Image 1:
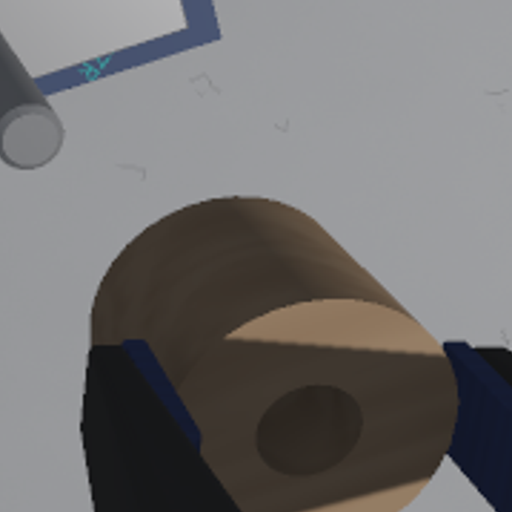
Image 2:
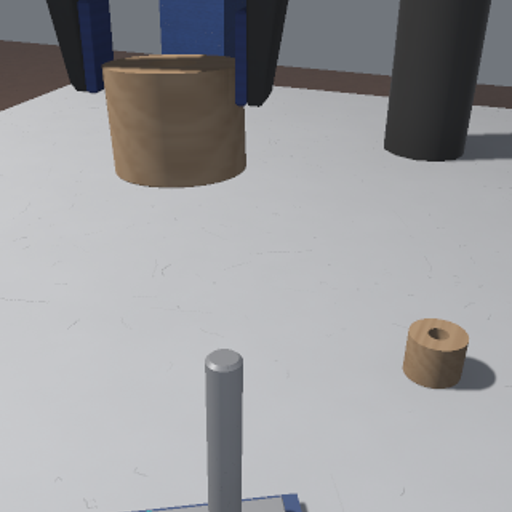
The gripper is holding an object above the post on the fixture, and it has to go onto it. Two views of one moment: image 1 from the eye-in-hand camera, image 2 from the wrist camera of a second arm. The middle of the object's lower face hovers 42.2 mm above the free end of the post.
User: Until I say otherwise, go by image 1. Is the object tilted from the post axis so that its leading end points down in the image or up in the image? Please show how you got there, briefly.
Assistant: Leading end at (218, 313)
10 mm back along its center line: (262, 371)
If it were straight, that would be at (257, 367)
The difference has a component of 3.4 px down in the image
At about 10.17 px/mm, that's 3.4 / 10.17 = 0.3 mm
Its back end leans asin(0.3 / 10) = 2° that way, so its leading end points up in the image
Answer: Up
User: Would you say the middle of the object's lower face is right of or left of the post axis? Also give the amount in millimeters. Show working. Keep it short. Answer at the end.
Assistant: Leading end at (218, 313), post at (30, 140)
Gap along the axis ≈ 42.2 mm
Pushed straight on, it lands at (99, 146)
Its miss has a component of 69.3 px right
Scale that way ≈ 8.35 px/mm
Offset = 69.3 / 8.35 = 8.3 mm
Answer: Right, 8.3 mm
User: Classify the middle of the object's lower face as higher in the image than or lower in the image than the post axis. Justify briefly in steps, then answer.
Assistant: Leading end at (218, 313), post at (30, 140)
Gap along the axis ≈ 42.2 mm
Pushed straight on, it lands at (99, 146)
Its miss has a component of 5.6 px down in the image
Scale that way ≈ 7.81 px/mm
Offset = 5.6 / 7.81 = 0.7 mm
Answer: Lower
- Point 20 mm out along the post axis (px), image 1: (71, 208)
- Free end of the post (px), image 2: (224, 357)
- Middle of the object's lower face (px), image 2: (181, 168)
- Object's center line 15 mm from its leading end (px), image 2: (175, 87)
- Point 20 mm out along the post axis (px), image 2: (223, 277)
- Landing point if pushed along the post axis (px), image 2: (188, 350)
